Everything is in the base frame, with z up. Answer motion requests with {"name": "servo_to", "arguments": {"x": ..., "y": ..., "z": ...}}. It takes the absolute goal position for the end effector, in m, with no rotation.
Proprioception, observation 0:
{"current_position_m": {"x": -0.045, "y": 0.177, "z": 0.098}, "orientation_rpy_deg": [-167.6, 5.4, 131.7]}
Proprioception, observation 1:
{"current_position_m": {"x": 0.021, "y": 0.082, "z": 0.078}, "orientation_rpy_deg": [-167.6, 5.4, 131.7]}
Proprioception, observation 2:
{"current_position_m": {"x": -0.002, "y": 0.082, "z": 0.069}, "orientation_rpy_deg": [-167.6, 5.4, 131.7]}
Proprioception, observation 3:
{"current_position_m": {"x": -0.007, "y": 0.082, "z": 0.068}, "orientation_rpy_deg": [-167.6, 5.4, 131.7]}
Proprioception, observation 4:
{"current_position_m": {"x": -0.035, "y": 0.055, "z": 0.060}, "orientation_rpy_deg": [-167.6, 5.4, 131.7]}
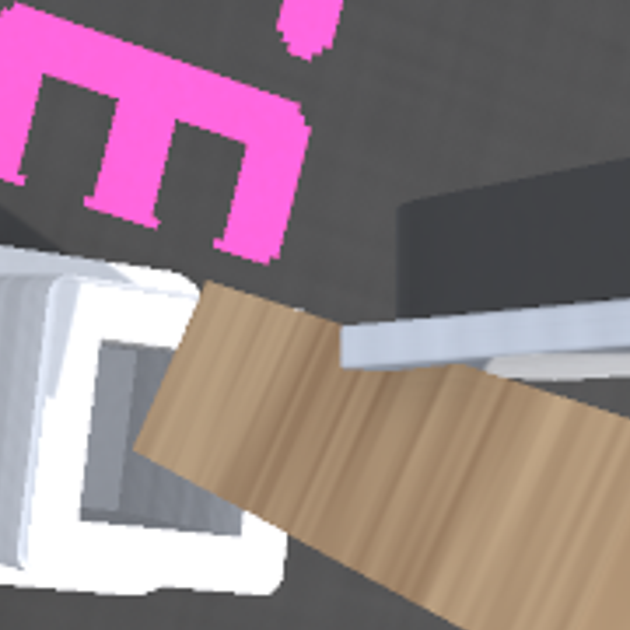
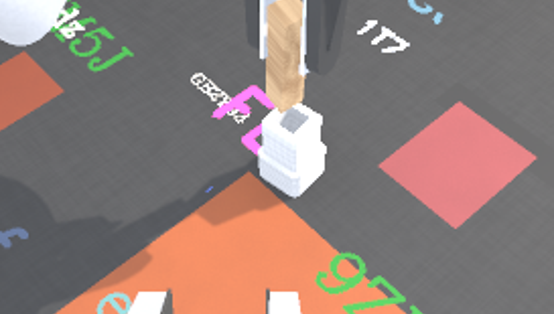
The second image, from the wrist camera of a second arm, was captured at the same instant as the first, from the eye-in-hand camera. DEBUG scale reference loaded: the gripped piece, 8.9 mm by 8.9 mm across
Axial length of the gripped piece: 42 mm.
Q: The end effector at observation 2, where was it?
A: {"x": -0.002, "y": 0.082, "z": 0.069}
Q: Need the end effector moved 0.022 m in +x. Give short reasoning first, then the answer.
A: Now at {"x": -0.035, "y": 0.055, "z": 0.060}
Move by {"x": 0.022, "y": 0.000, "z": 0.000}
x: -0.035 + 0.022 = -0.013
y: 0.055 + 0.000 = 0.055
z: 0.060 + 0.000 = 0.060
Final answer: {"name": "servo_to", "arguments": {"x": -0.013, "y": 0.055, "z": 0.060}}
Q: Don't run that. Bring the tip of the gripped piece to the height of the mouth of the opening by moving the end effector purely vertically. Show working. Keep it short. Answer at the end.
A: Now at {"x": -0.035, "y": 0.055, "z": 0.060}
Move by {"x": 0.000, "y": 0.000, "z": -0.010}
x: -0.035 + 0.000 = -0.035
y: 0.055 + 0.000 = 0.055
z: 0.060 - 0.010 = 0.050
Final answer: {"name": "servo_to", "arguments": {"x": -0.035, "y": 0.055, "z": 0.050}}
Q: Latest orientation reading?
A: [-167.6, 5.4, 131.7]
